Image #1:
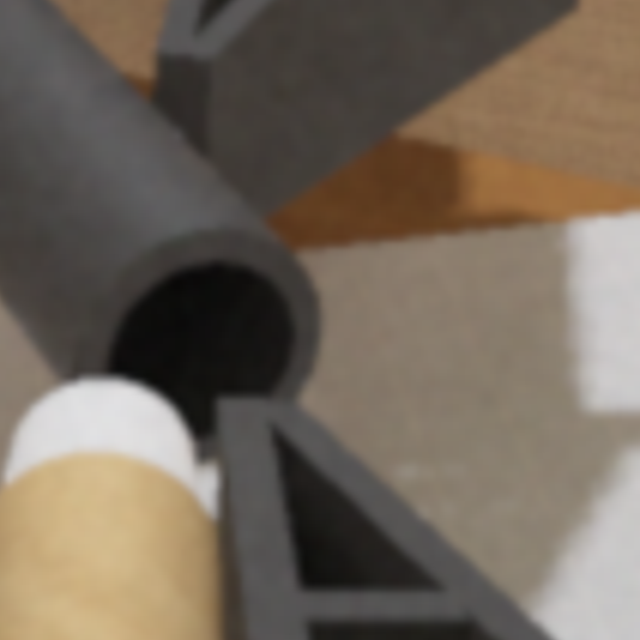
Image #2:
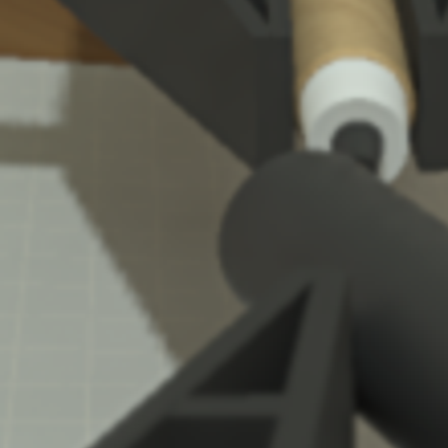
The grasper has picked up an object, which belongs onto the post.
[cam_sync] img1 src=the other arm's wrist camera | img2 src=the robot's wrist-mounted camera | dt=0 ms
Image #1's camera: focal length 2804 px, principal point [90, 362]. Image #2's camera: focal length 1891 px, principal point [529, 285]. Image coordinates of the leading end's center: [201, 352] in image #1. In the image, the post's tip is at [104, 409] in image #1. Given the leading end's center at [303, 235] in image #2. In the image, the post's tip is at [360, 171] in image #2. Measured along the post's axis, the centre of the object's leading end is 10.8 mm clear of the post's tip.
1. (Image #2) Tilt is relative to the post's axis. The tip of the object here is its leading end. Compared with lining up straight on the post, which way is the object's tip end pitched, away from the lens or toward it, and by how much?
Away from the lens, 2.7°

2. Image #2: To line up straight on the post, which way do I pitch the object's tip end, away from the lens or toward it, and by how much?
Toward the lens, 2.7°

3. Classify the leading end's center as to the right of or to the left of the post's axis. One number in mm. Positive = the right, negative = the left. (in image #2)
-5

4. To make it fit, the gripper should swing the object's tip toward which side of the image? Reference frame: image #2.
Right

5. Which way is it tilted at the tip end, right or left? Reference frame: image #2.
left

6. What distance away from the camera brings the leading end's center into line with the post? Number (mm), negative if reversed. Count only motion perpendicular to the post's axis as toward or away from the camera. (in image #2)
-1
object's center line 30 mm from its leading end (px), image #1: [34, 151]
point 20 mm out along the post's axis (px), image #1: [111, 267]
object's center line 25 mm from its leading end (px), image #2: [430, 339]
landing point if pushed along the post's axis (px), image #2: [301, 187]
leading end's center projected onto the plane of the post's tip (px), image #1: [203, 434]

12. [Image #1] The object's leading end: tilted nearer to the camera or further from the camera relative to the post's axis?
further
